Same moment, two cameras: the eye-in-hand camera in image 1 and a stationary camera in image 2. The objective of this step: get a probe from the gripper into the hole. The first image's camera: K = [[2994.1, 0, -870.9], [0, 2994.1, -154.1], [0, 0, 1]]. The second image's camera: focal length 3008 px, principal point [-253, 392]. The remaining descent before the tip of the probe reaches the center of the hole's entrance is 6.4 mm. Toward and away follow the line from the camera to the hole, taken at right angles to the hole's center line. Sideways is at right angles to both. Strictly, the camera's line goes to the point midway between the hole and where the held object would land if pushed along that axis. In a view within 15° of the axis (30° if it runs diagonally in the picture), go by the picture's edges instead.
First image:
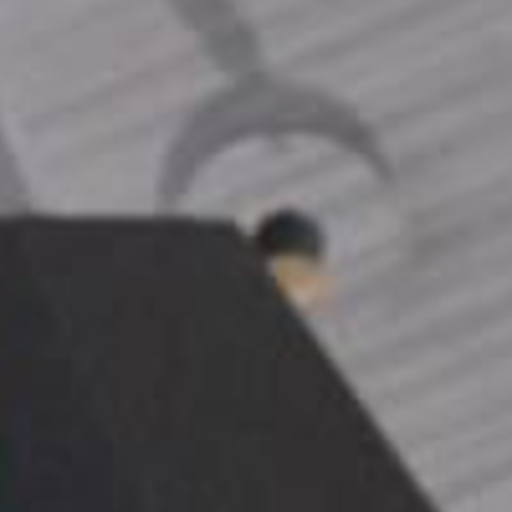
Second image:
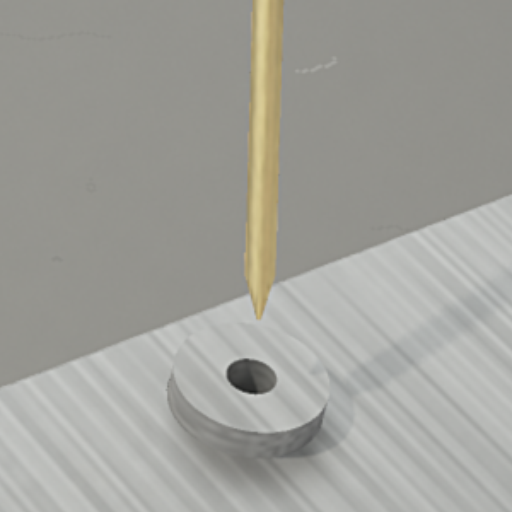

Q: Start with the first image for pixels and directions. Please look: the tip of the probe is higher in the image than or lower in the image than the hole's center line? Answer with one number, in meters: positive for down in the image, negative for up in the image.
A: 0.001
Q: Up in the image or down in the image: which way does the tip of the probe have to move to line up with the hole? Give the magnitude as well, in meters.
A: 0.001 m up
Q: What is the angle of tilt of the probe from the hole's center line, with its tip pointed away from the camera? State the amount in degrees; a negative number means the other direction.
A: 32
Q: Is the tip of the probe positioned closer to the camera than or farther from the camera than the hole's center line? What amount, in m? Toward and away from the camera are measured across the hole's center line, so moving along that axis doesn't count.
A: 0.000 m
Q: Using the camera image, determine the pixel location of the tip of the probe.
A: [317, 269]
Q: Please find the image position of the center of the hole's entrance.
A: [288, 245]
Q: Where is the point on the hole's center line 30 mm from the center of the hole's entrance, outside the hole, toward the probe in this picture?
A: [480, 334]
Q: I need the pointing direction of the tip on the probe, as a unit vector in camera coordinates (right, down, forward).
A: [0.62, 0.00, 0.78]
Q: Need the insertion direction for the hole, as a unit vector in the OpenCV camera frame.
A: [0.07, -0.01, 1.00]
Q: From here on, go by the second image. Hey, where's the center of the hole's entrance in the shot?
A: [251, 376]
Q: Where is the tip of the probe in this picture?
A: [258, 319]
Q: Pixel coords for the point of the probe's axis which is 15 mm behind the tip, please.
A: [264, 140]
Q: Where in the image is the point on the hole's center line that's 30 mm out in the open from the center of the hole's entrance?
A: [321, 102]
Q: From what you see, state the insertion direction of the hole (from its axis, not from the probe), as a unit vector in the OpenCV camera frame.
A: [-0.06, 0.71, 0.70]
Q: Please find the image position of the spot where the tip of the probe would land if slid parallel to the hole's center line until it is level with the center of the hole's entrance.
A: [245, 374]
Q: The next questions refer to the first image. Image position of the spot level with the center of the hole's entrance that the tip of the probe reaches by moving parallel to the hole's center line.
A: [282, 253]
